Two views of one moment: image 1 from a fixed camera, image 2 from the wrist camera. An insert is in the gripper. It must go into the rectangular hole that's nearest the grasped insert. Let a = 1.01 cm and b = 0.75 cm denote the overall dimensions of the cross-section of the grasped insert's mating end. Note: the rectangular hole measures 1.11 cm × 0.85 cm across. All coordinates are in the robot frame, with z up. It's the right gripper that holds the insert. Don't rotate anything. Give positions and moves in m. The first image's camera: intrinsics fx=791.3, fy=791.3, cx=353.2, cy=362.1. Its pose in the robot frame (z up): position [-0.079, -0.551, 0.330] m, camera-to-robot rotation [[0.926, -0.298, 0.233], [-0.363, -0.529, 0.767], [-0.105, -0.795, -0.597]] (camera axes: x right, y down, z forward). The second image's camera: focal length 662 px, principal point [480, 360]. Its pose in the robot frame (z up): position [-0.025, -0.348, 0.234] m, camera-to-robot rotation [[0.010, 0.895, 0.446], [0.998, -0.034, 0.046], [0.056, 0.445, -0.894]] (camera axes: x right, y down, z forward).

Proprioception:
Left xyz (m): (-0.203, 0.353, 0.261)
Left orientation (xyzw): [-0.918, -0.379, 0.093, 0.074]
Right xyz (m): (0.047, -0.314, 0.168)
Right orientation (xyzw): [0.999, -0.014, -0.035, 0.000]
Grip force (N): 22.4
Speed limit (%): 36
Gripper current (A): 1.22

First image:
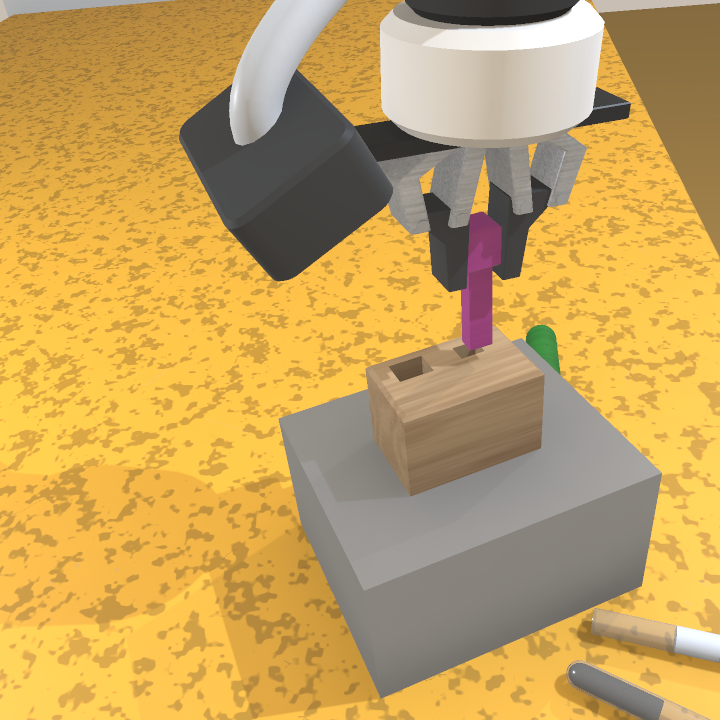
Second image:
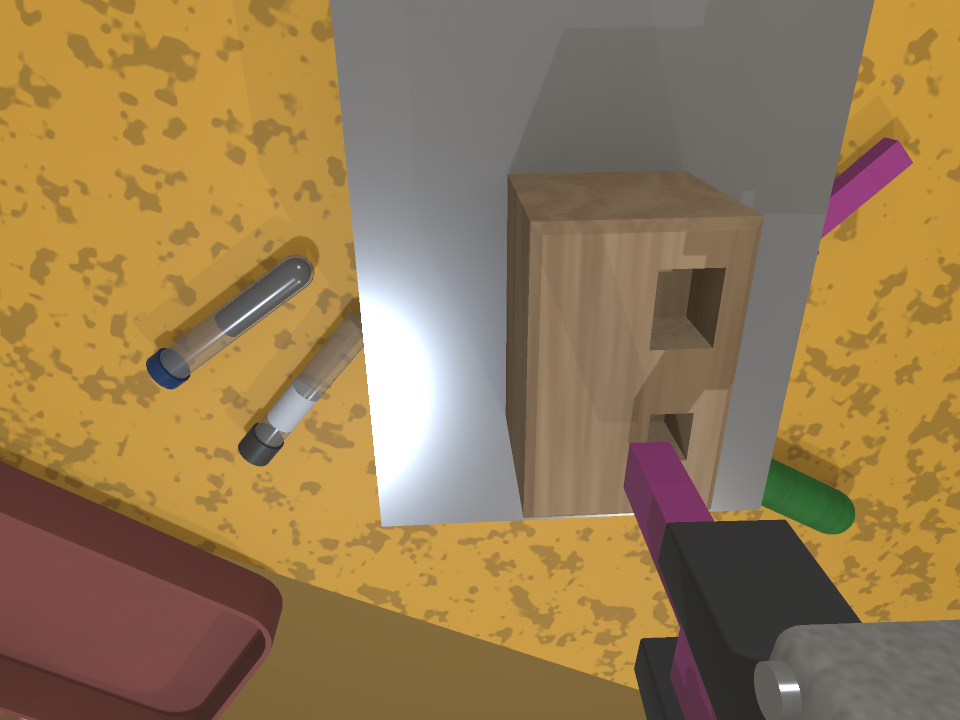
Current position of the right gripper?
(0.047, -0.314, 0.168)
